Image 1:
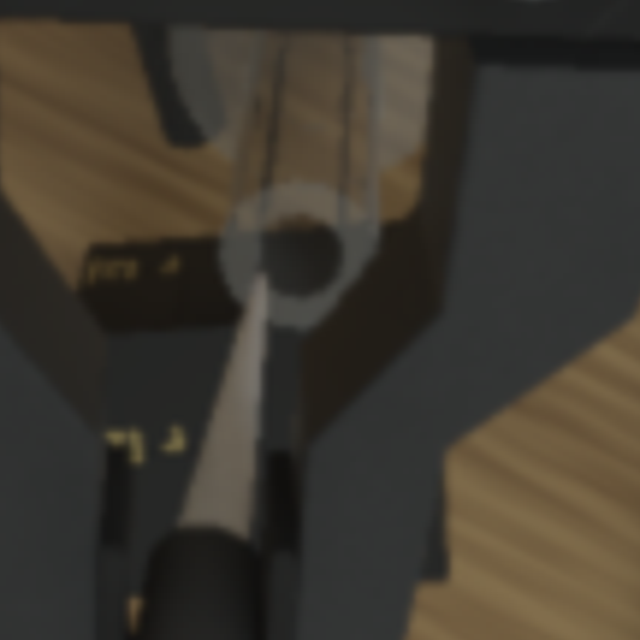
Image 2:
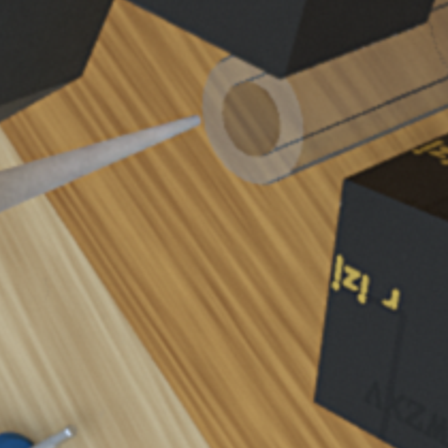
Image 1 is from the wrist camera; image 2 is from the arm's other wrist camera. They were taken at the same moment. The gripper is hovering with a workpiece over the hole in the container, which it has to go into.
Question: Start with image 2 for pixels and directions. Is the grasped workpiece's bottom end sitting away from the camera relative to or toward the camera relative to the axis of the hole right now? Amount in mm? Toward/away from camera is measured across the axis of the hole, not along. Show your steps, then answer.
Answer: Image 2: tip at (196, 120), hole at (250, 119)
Image 1: tip at (261, 280), hole at (298, 256)
Let g be the gap along the axis, d the offset away from image 2's camera, and s the offset downward in image 2
s ≈ -2.3 mm
In image 2 it looks 5.6 mm out along the axis: 0.74 g + 0.68 d + 0.01 s = 5.6
In image 1 it looks -3.5 mm across the axis (right is positive): -0.73 d + 0.68 s = -3.5
Solving: g = 5.2 mm, d = 2.7 mm
So: 2.7 mm away

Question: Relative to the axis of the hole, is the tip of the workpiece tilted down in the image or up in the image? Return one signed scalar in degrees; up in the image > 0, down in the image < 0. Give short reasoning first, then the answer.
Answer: Tip at (196, 120)
20 mm back along its center line: (60, 169)
If it were straight, that would be at (64, 172)
The difference has a component of 4.1 px up in the image
At about 8.96 px/mm, that's 4.1 / 8.96 = 0.5 mm
Its tail end leans asin(0.5 / 20) = 1° that way, so its tip points down in the image
So: -1

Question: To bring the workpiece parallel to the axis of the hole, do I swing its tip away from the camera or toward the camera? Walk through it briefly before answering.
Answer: Tip at (196, 120)
20 mm back along its center line: (60, 169)
If it were straight, that would be at (64, 172)
The difference has a component of 3.2 px away from the camera
At about 5.3 px/mm, that's 3.2 / 5.3 = 0.6 mm
Its tail end leans asin(0.6 / 20) = 2° that way, so its tip points toward the camera
So: away
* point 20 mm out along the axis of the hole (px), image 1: (289, 361)
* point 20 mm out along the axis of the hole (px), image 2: (120, 171)
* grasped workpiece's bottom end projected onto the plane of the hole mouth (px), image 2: (229, 107)
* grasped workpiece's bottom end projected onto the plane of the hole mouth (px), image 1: (264, 255)

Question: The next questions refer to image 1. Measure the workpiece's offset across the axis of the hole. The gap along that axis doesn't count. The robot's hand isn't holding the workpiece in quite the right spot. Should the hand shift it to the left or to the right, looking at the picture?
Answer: It should shift it to the right.

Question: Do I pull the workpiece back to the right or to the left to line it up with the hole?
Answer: right

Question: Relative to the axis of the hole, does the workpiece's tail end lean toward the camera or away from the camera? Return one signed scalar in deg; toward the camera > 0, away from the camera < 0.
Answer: 0
